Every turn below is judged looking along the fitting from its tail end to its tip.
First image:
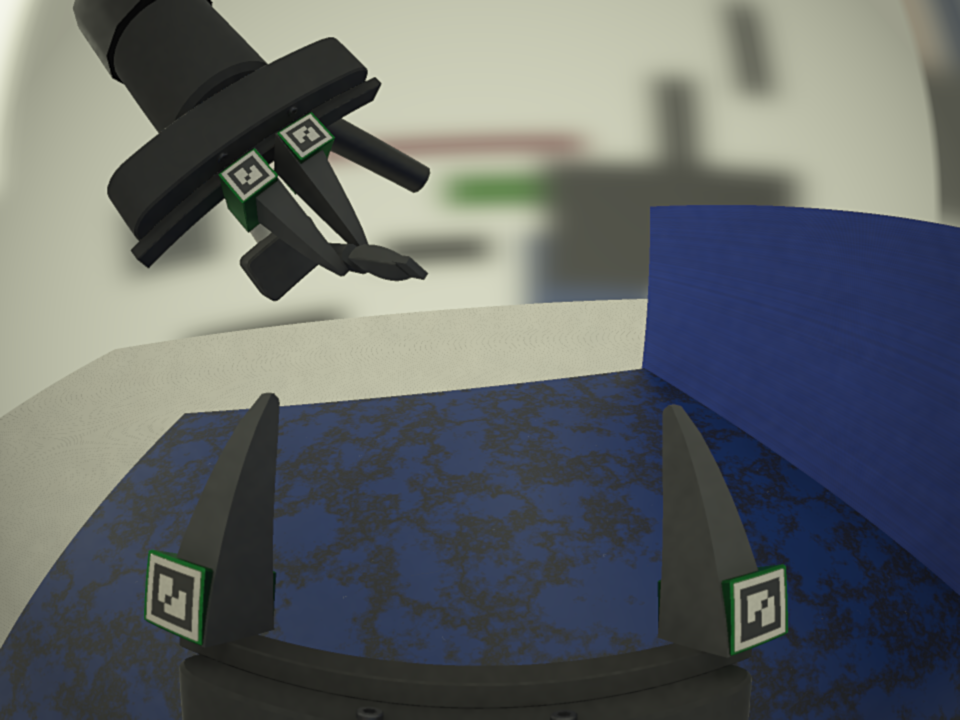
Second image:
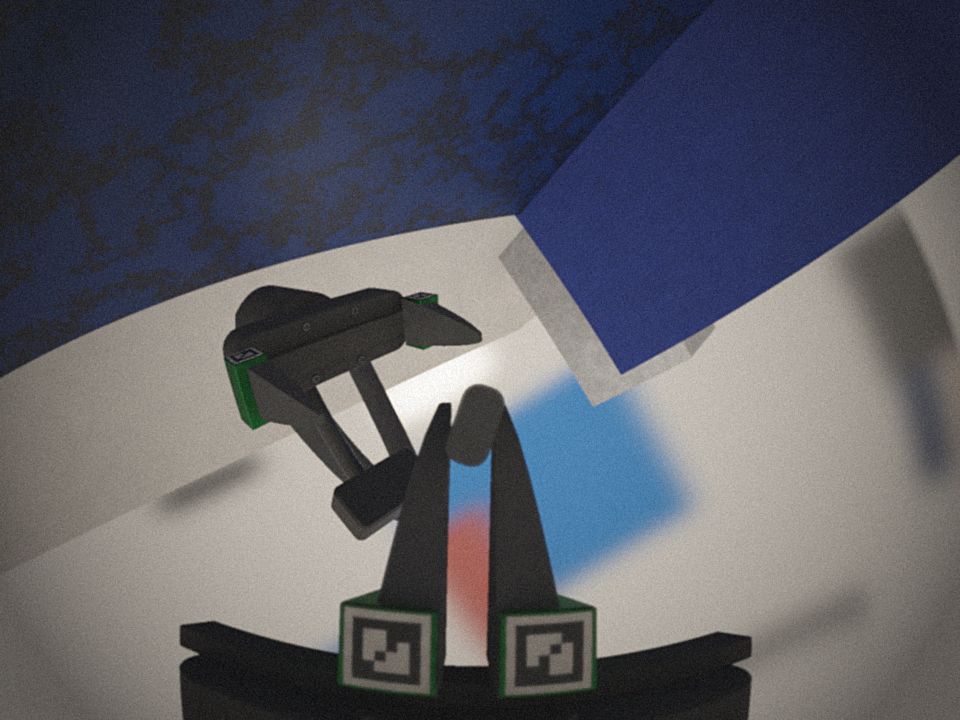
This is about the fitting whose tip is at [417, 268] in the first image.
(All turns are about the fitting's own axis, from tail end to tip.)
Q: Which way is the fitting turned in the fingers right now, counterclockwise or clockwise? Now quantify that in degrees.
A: 17° clockwise

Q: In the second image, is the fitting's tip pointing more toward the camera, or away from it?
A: away

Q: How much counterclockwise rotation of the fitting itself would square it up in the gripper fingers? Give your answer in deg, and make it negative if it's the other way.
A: +17
